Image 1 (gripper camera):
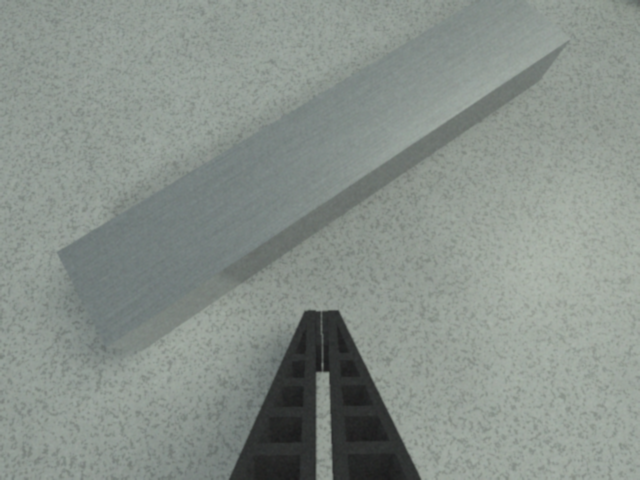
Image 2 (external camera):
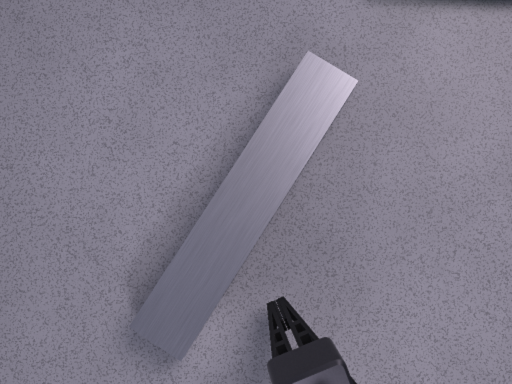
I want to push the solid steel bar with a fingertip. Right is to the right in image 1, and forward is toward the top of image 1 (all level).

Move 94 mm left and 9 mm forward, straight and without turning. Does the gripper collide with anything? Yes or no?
Yes

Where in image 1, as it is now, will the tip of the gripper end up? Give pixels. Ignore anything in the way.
(82, 301)

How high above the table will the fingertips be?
15 mm
